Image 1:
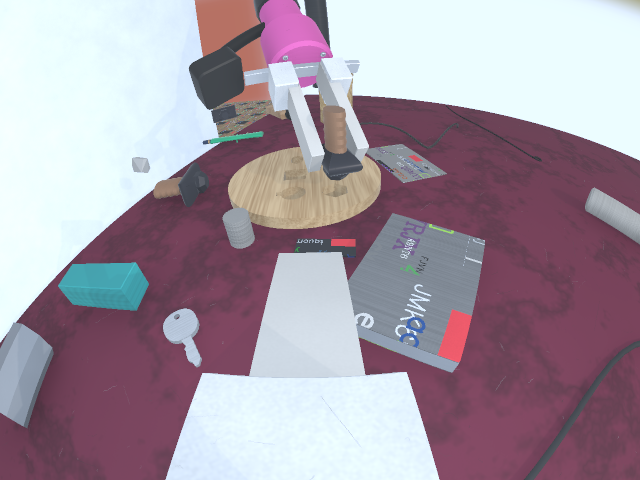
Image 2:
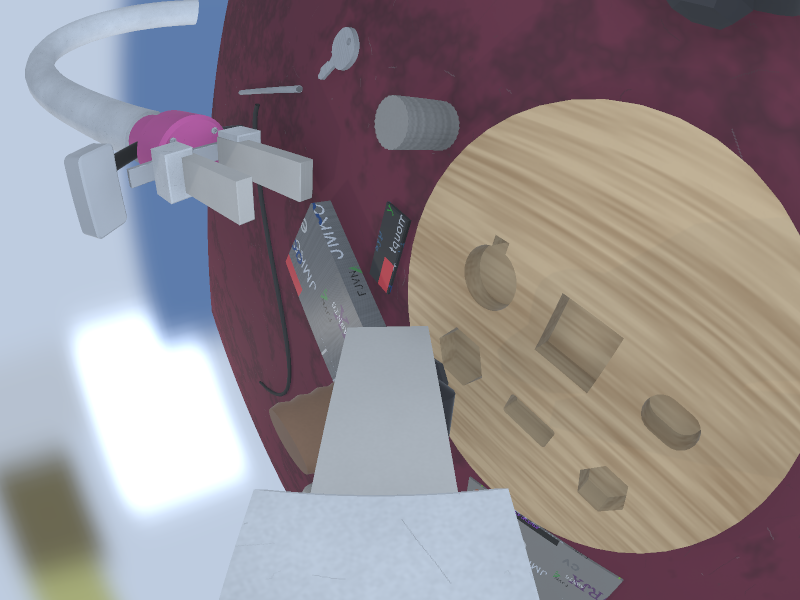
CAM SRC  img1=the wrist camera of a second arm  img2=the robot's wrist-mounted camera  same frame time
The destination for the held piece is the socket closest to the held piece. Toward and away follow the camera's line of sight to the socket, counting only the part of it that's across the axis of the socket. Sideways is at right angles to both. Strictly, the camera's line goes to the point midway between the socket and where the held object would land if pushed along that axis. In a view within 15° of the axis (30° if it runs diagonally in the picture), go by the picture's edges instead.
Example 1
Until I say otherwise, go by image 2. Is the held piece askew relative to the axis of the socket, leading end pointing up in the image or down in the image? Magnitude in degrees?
0°

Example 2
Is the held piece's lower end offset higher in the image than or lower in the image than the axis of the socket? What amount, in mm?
1.1 mm lower

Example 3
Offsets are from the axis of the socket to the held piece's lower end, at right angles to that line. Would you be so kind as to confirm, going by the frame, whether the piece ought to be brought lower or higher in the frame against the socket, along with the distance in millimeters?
Higher, 1.1 mm

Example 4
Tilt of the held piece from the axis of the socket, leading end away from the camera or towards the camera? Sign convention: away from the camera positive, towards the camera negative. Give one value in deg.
0

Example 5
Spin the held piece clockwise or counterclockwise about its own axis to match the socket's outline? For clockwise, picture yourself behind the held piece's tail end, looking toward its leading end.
Clockwise

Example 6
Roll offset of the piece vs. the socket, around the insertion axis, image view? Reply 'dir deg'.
ccw 14

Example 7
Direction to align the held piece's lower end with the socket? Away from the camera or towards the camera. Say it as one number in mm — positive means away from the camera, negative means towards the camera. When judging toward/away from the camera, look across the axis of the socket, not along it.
-1.6

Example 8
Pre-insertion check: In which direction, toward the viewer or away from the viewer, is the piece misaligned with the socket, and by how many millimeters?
Away from the viewer, 1.6 mm
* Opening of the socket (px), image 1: (334, 190)
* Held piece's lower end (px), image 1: (336, 176)
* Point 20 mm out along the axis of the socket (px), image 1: (333, 167)
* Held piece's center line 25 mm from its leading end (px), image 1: (335, 147)
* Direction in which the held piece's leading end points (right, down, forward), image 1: [0.06, 0.77, 0.63]
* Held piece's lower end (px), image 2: (434, 373)
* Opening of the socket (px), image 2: (460, 357)
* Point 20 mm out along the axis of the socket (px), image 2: (417, 377)
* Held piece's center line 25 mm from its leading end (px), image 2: (374, 402)
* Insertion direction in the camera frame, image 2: [0.79, -0.24, 0.56]
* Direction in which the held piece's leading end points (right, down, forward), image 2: [0.79, -0.25, 0.57]
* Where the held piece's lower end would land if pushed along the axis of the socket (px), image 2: (458, 361)
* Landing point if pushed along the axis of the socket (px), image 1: (337, 189)
